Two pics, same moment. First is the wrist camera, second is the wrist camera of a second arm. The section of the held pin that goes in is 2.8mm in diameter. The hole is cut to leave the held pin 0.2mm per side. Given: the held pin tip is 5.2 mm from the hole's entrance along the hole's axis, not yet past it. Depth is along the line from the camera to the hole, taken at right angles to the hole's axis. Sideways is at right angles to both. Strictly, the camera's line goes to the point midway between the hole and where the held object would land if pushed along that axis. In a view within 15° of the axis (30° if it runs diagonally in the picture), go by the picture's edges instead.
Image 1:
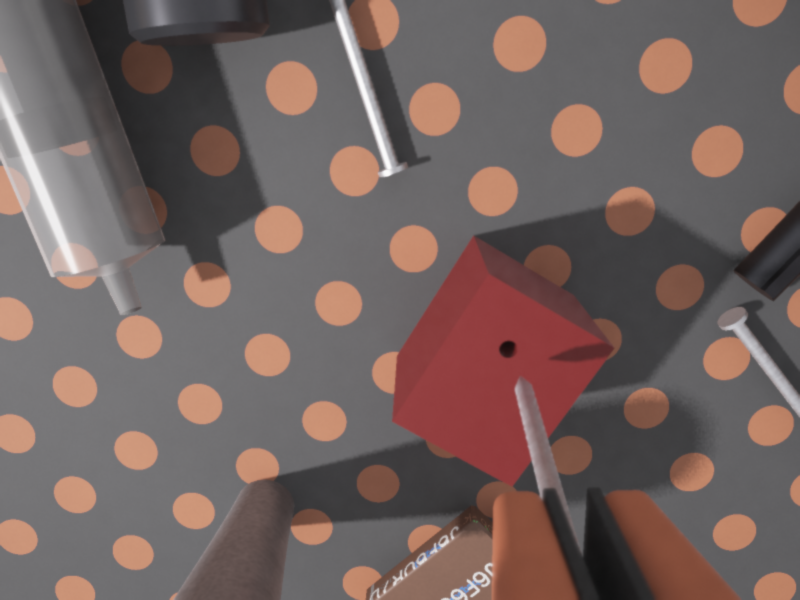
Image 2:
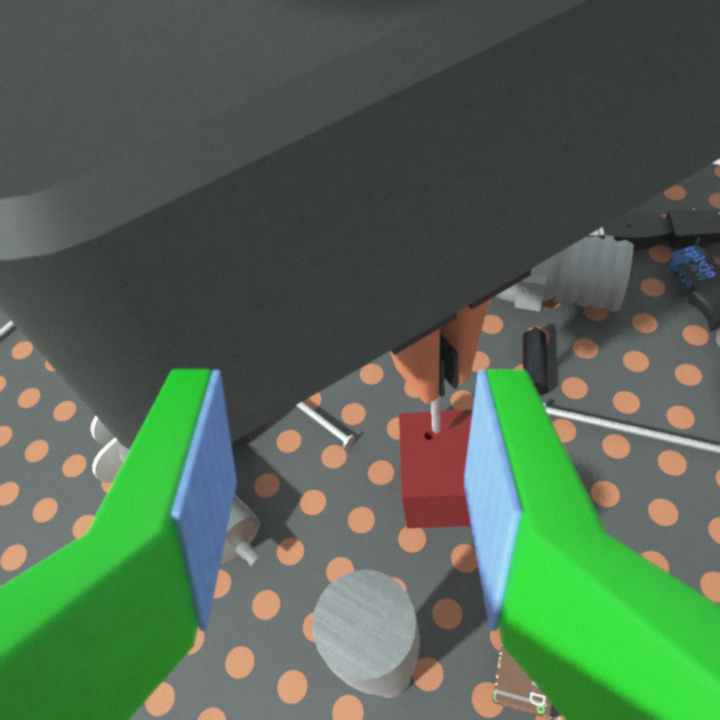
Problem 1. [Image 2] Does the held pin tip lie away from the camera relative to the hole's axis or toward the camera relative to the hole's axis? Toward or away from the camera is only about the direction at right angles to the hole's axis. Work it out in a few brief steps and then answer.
Image 2: leading end at [436, 433], hole at [428, 435]
Image 1: leading end at [520, 377], hole at [508, 349]
Let g be the gap along the axis, d the offset away from image 2's camera, and s the offset to the right in image 2
s ≈ 2.8 mm
In image 2 it looks 0.7 mm out along the axis: 0.44 g + 0.9 d - 0.01 s = 0.7
In image 1 it looks 5.0 mm out along the axis: 0.38 g - 0.56 d + 0.73 s = 5.0
Solving: g = 5.2 mm, d = -1.7 mm
Final answer: toward
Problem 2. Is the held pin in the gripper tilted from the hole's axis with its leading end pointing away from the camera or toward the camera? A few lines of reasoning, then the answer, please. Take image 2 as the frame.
If it were straight, the held pin would be seen about 26° from end-on
It's seen about 23° from end-on
Its rear end leans 26 - 23 = 3° toward the camera, so its leading end points away from the camera
Final answer: away
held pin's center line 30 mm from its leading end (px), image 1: [549, 484]
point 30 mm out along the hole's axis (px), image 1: [538, 433]
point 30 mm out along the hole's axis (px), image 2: [426, 394]
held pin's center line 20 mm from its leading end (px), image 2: [435, 408]
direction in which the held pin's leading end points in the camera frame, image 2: [0.11, 0.50, 0.86]
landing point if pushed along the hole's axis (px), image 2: [436, 440]
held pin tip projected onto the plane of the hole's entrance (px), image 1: [516, 365]
